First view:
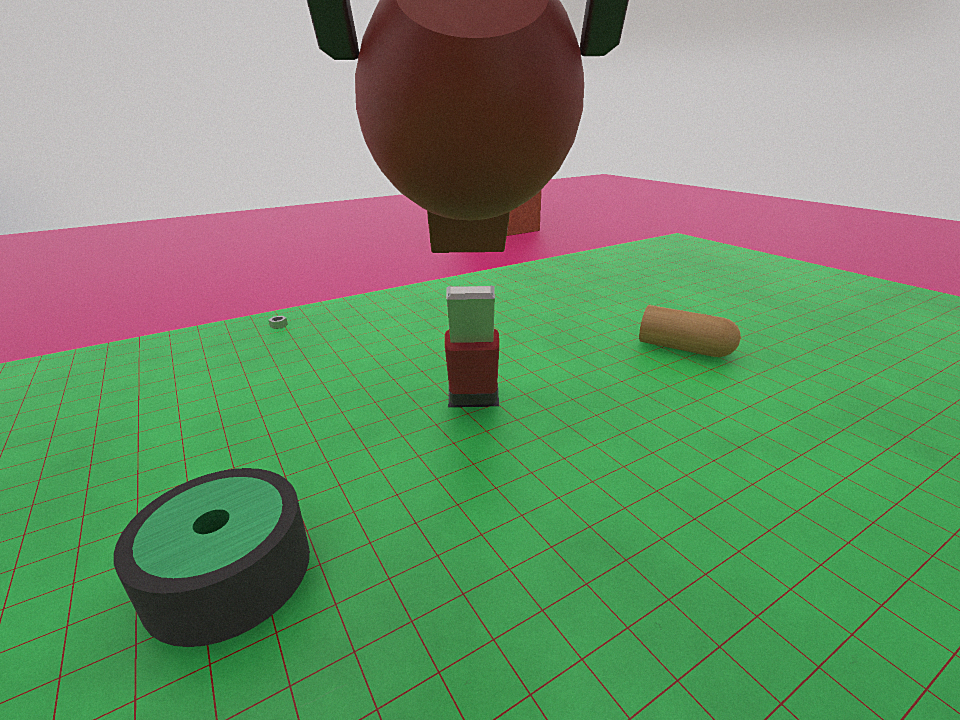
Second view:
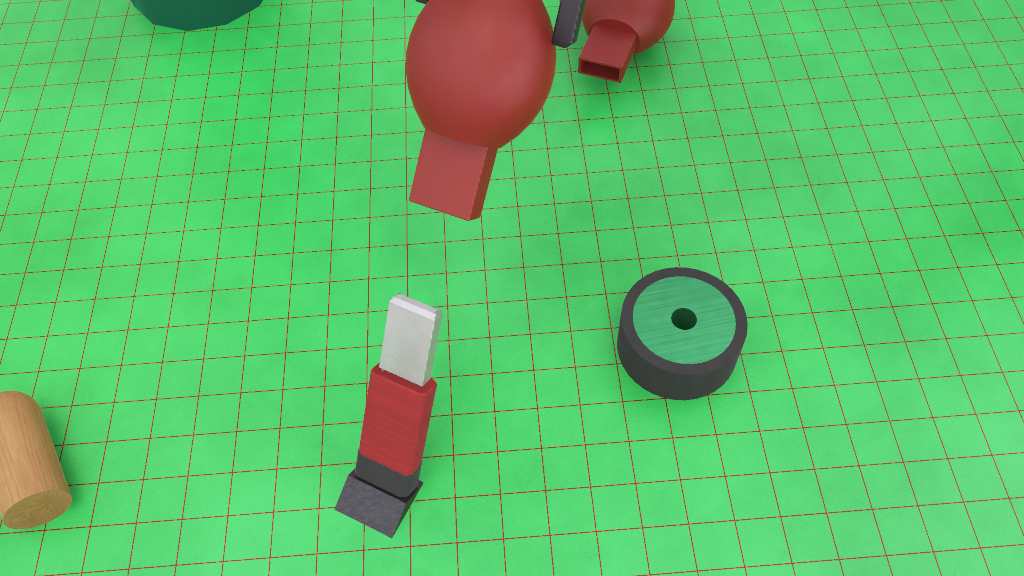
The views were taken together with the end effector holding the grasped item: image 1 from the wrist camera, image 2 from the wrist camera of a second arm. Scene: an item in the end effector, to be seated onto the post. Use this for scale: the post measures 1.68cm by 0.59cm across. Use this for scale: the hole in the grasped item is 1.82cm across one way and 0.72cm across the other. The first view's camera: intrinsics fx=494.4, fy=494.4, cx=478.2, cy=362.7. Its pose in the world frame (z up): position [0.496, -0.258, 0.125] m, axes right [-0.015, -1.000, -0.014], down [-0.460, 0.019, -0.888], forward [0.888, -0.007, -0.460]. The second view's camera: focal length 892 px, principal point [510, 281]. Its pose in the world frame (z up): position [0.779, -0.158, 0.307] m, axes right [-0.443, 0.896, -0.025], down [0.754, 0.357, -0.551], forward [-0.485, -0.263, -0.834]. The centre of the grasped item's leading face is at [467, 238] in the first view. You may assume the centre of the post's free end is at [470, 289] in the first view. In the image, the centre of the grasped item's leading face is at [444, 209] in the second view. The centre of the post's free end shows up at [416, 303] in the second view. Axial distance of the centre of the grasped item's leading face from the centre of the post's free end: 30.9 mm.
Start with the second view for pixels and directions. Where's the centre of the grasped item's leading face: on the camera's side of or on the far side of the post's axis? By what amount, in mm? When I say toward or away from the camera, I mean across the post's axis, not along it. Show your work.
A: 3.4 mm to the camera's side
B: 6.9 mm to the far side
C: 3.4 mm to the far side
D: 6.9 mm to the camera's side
The second view: leading end at [444, 209], post at [416, 303]
The first view: leading end at [467, 238], post at [470, 289]
Let g be the gap along the axis, d the offset away from the second view's camera, and s the offset to the right in the second view
s ≈ 3.4 mm
In the second view it looks 29.9 mm out along the axis: 0.85 g + 0.52 d = 29.9
In the first view it looks 14.7 mm out along the axis: 0.66 g - 0.69 d - 0.29 s = 14.7
Solving: g = 31.0 mm, d = 6.9 mm
Final answer: B
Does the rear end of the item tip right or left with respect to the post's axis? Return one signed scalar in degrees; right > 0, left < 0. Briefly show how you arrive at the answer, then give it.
Leading end at [444, 209]
50 mm back along its center line: [484, 46]
If it were straight, that would be at [473, 50]
The difference has a component of 10.8 px right
At about 3.5 px/mm, that's 10.8 / 3.5 = 3.1 mm
Its rear end leans asin(3.1 / 50) = 4° that way, so its leading end points left
Final answer: 4
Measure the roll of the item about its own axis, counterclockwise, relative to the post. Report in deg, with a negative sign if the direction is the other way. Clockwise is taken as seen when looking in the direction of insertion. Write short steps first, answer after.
Across its leading end, its midline runs from [414, 199] to [475, 219]
Matched to the post, that would run from [414, 199] to [474, 219]
So it's rolled about 1° counterclockwise
Final answer: 1
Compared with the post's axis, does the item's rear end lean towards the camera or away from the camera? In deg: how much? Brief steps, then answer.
If it were straight, the item would be seen about 65° from end-on
It's seen about 78° from end-on
Its rear end leans 78 - 65 = 13° away from the camera, so its leading end points towards the camera
Final answer: 13 degrees away
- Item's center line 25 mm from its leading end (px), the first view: [468, 178]
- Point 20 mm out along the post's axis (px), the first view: [469, 247]
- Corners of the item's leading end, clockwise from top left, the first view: [431, 223], [502, 223], [504, 252], [431, 253]
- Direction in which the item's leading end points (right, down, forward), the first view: [-0.03, 0.34, 0.94]
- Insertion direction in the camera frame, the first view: [0.00, 0.54, 0.84]
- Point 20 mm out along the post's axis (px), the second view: [426, 248]
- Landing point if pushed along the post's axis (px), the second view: [429, 294]
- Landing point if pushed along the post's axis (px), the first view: [469, 306]
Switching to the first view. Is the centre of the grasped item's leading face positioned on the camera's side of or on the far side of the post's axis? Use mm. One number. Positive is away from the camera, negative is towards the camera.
-7.6
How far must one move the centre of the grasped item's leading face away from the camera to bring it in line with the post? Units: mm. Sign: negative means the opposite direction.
7.6
